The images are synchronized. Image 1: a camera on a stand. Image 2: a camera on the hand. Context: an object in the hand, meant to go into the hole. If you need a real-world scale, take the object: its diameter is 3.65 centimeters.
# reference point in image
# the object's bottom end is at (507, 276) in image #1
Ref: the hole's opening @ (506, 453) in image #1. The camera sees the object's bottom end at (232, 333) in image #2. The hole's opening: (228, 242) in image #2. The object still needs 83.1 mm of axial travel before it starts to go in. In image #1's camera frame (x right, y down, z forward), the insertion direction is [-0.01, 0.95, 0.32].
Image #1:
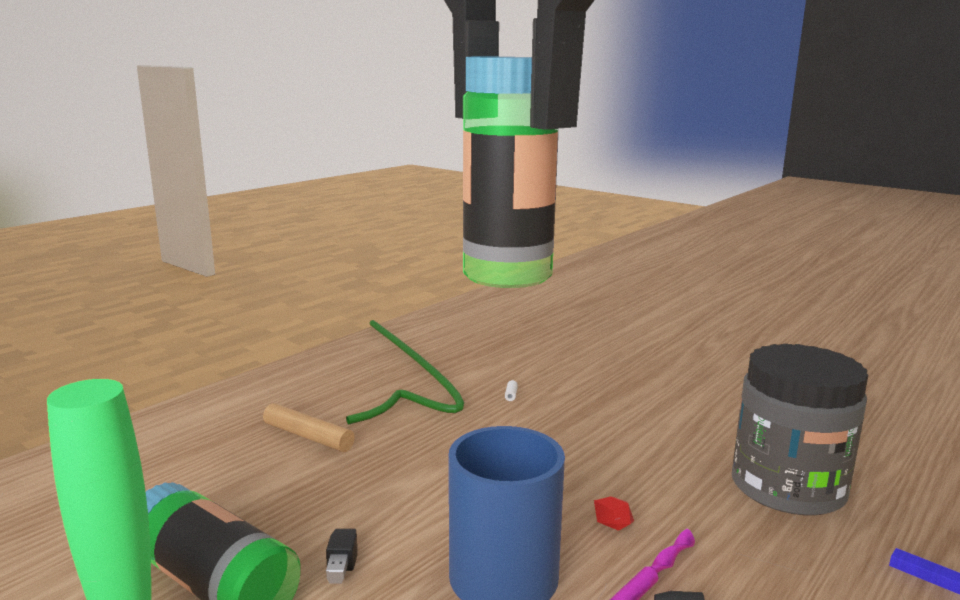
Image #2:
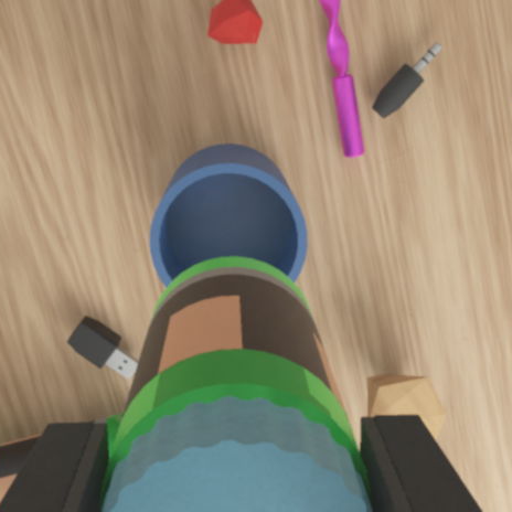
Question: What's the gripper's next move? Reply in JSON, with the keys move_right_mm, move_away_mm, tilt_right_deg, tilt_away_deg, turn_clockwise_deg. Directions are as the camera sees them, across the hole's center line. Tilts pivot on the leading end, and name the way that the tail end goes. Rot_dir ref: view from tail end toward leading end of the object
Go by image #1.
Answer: {"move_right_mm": 1.2, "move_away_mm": 1.9, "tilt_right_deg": 0, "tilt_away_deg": 0, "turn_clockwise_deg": 0}
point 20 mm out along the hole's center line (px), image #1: (507, 413)
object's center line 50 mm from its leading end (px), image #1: (510, 152)
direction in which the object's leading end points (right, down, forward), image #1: [-0.01, 0.95, 0.32]
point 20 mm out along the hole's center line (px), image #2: (228, 257)
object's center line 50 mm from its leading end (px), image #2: (234, 437)
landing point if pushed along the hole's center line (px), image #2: (230, 248)
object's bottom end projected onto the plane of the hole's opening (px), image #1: (503, 455)

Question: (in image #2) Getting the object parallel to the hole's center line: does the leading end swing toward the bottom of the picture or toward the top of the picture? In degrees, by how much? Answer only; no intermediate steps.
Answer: 0°
